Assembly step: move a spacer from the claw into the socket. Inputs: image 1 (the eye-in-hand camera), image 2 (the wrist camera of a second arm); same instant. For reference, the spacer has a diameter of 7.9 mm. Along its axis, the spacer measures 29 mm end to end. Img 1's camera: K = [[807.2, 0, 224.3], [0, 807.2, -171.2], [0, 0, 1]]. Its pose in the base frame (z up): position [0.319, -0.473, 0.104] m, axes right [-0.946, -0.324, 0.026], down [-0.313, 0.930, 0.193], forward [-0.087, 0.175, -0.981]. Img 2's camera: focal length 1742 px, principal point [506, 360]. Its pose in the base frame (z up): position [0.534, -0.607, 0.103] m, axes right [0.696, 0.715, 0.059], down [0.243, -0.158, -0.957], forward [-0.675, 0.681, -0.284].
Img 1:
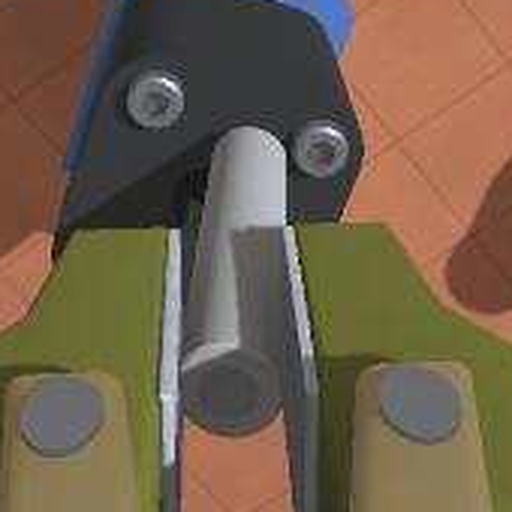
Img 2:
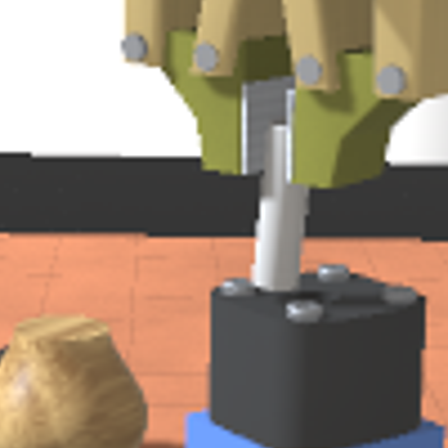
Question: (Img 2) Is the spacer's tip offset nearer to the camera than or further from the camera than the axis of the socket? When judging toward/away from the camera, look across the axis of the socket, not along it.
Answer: nearer

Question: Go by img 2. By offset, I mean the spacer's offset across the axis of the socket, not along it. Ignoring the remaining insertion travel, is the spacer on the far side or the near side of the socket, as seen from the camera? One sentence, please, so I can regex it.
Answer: It is on the near side.

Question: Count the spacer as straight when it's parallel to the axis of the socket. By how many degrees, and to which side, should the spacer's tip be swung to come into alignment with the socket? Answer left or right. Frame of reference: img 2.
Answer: 5 degrees, right

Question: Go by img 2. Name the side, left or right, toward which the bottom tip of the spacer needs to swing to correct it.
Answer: right

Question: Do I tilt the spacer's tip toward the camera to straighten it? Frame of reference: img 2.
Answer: Yes.

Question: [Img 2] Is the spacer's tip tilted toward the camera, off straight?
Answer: No.
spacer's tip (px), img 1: [249, 161]
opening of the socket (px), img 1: [206, 200]
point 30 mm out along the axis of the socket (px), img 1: [207, 460]
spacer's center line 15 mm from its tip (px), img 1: [240, 259]
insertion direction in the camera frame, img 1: [-0.03, -0.19, 0.98]
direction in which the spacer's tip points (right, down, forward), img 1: [0.08, -0.17, 0.98]
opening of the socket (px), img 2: [318, 295]
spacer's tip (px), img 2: [275, 283]
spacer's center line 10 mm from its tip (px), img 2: [281, 228]
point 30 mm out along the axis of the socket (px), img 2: [323, 127]
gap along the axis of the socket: 2.8 mm
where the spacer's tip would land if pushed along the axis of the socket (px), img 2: [275, 299]
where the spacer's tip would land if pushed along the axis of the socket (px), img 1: [248, 145]

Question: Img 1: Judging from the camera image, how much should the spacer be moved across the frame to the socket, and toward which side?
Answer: 4.9 mm toward the left
